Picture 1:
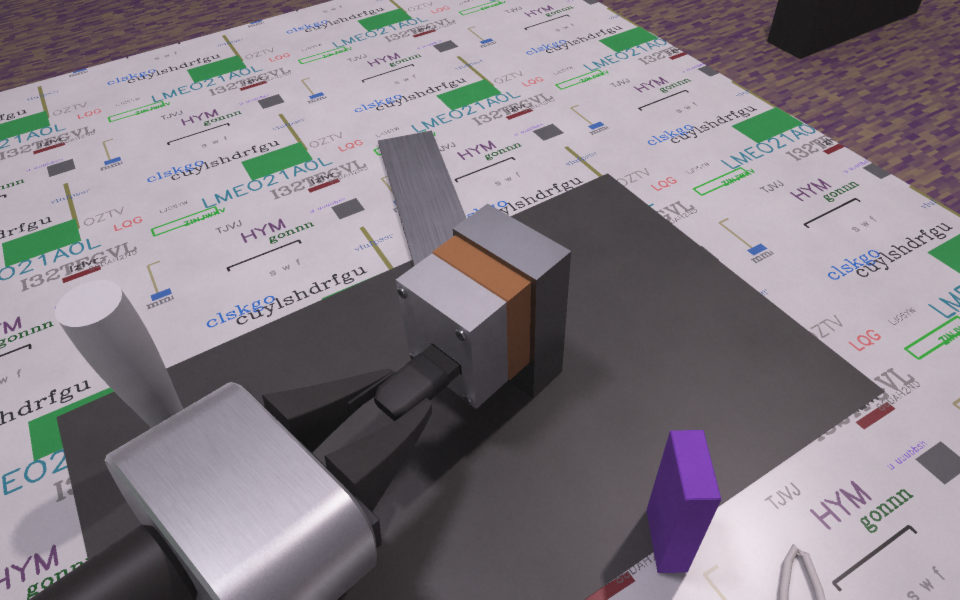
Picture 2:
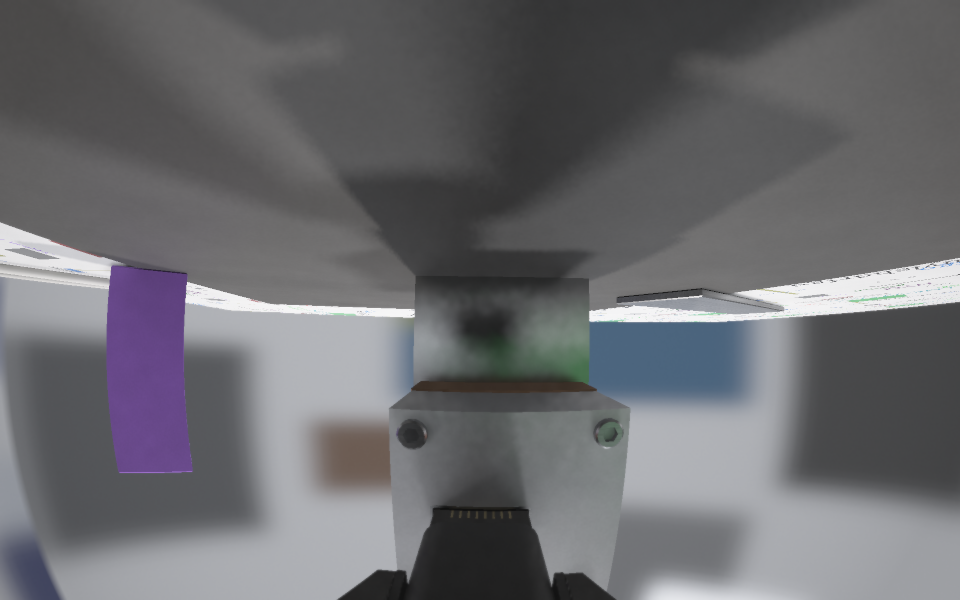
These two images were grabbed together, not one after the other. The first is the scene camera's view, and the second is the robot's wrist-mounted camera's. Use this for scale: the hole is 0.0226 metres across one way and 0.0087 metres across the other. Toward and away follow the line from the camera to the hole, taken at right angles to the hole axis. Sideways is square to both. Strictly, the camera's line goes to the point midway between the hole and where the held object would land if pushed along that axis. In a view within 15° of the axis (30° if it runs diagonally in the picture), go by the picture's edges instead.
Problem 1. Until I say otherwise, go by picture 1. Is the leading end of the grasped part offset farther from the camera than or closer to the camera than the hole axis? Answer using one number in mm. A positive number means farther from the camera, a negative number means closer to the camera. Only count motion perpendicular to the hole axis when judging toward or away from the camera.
0.0
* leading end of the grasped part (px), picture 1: (446, 358)
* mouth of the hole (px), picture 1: (446, 358)
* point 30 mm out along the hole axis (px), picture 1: (406, 392)
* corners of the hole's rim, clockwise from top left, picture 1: (431, 343), (460, 364), (461, 374), (432, 352)
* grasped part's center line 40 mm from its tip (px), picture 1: (391, 404)
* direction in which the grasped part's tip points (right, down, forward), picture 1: [0.69, -0.55, 0.47]
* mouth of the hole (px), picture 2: (480, 524)
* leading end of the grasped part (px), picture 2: (480, 524)
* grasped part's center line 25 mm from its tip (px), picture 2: (479, 589)
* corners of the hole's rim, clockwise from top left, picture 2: (432, 507), (529, 508), (527, 538), (433, 537)
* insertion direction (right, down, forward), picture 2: [0.01, 0.09, 1.00]
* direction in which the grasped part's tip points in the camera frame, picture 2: [0.01, 0.09, 1.00]
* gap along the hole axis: 0.2 mm
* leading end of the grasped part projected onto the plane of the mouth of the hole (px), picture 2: (480, 524)
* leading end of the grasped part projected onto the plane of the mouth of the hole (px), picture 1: (446, 358)
